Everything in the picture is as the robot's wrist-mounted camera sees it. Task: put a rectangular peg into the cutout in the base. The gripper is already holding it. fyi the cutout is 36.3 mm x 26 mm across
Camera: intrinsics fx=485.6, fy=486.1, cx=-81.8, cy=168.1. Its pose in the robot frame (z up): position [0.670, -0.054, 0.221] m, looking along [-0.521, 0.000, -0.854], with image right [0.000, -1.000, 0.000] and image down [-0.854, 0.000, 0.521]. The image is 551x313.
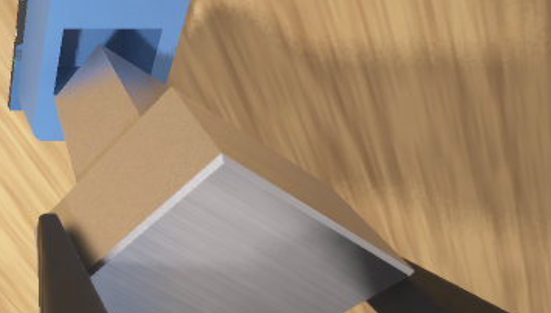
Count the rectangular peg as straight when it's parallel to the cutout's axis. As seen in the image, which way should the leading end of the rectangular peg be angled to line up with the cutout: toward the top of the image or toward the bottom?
bottom
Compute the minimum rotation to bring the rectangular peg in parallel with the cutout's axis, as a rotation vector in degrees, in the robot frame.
[6, 3, 0]
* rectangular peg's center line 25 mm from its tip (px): (131, 128)
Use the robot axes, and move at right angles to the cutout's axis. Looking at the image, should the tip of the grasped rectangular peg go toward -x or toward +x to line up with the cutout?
+x
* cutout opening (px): (105, 63)
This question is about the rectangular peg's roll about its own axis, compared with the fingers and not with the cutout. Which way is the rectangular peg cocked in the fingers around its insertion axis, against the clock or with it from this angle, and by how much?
With the clock, 28.8°
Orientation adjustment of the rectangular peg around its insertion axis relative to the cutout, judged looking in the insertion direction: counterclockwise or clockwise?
counterclockwise
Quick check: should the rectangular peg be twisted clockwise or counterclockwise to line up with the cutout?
counterclockwise
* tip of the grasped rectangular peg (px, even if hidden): (114, 94)
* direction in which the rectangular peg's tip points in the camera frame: [0.11, -0.56, 0.82]
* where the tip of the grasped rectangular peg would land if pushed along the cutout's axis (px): (103, 82)
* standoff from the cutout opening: 12.4 mm
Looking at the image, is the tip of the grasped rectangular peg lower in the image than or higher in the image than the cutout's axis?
lower
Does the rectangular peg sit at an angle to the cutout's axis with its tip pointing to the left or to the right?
right
